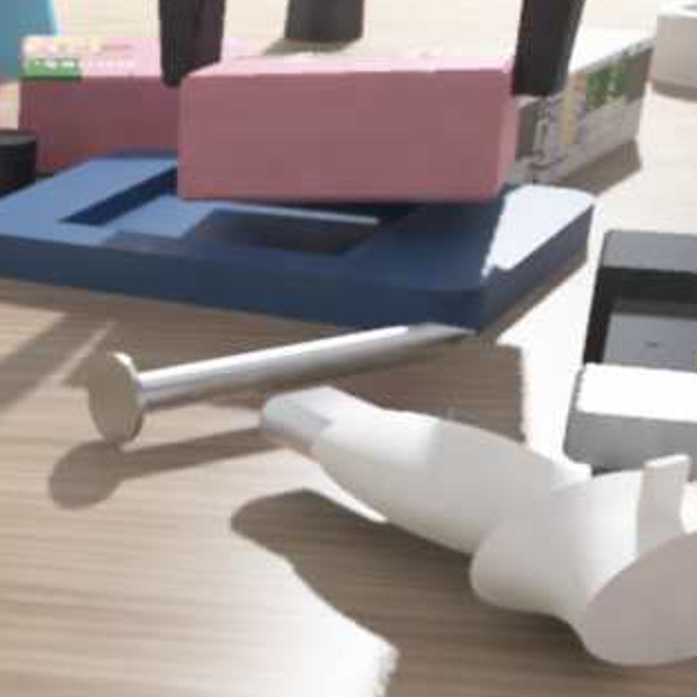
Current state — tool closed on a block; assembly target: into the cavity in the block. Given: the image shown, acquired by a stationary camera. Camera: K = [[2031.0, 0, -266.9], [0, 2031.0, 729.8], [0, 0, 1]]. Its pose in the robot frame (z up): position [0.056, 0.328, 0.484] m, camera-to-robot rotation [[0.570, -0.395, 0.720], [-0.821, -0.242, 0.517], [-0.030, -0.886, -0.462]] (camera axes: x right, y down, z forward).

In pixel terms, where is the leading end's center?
(351,183)
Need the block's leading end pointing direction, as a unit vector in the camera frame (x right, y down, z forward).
[0.05, 0.93, 0.36]
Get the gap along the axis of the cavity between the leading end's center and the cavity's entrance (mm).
4.8
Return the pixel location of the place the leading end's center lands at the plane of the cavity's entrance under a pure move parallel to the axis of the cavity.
(348,211)
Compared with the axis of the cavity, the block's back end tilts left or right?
Left
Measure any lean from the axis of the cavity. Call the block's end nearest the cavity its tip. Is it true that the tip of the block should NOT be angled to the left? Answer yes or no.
no
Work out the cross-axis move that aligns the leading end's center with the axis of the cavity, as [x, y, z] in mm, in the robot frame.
[-4.6, 15.8, 0.0]
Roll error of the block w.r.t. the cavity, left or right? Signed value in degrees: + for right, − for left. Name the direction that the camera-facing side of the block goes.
+12.2
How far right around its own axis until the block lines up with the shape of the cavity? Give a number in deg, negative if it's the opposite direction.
-12.2
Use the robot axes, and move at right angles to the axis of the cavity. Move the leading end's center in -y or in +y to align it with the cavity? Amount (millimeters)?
15.8 mm +y
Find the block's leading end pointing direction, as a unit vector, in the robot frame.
[-0.08, -0.08, -0.99]
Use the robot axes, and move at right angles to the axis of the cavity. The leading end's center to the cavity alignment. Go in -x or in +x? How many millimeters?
4.6 mm -x
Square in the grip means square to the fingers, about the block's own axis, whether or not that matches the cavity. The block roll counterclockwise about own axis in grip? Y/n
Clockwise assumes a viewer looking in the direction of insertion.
Yes
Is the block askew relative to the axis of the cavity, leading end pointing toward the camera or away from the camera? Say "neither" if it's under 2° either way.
Toward
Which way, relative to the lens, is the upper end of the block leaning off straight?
Away from the lens
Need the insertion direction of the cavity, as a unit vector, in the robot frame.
[0.00, 0.00, -1.00]
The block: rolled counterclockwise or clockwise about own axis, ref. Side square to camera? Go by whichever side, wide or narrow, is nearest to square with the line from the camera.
Clockwise
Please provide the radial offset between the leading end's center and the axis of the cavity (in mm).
16.4
